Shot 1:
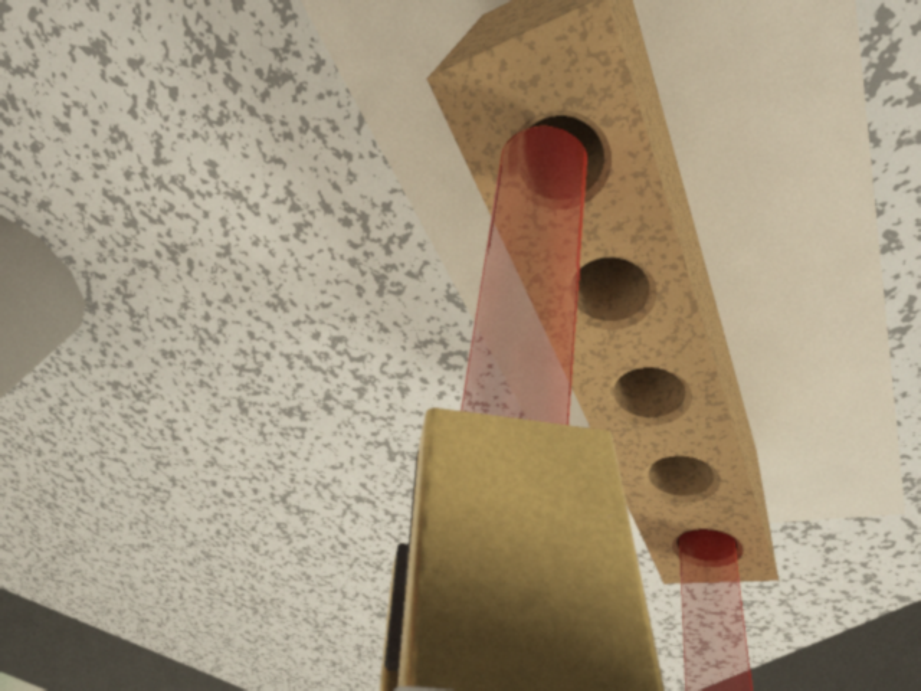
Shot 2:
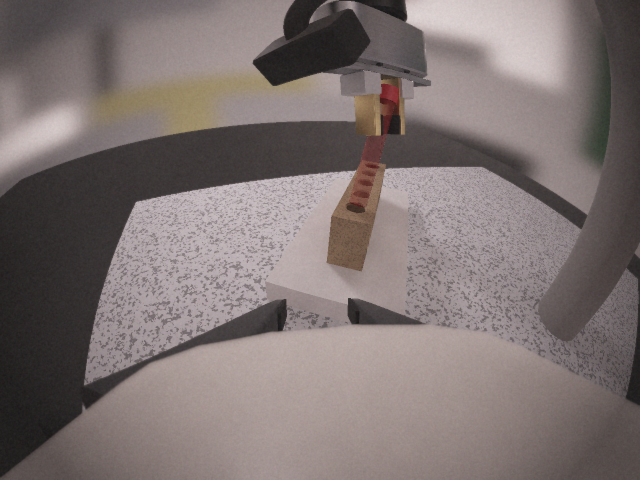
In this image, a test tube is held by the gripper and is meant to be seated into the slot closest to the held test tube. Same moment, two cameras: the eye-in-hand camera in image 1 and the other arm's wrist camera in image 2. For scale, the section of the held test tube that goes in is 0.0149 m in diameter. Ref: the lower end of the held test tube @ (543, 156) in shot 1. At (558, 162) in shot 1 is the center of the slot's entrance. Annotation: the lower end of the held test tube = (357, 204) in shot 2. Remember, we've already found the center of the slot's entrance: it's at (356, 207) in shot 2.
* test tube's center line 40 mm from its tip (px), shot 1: (520, 358)
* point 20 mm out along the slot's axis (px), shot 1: (544, 214)
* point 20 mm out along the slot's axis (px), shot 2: (359, 185)
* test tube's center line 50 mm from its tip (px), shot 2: (374, 146)
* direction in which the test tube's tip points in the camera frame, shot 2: [-0.26, 0.93, 0.27]
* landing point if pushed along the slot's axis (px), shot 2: (356, 209)
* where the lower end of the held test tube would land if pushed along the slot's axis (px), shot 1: (546, 147)
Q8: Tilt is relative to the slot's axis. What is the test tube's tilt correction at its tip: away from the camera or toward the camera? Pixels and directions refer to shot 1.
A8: The tip needs 20.3° away from the camera.
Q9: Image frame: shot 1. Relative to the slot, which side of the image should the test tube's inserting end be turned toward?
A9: Right
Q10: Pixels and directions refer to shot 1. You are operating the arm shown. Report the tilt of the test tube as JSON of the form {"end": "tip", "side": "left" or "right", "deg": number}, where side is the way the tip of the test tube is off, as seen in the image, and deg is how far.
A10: {"end": "tip", "side": "left", "deg": 7.4}
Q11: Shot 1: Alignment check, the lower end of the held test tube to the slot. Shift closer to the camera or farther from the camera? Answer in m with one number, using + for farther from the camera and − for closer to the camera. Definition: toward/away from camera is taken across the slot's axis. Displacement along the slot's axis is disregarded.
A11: 0.0022
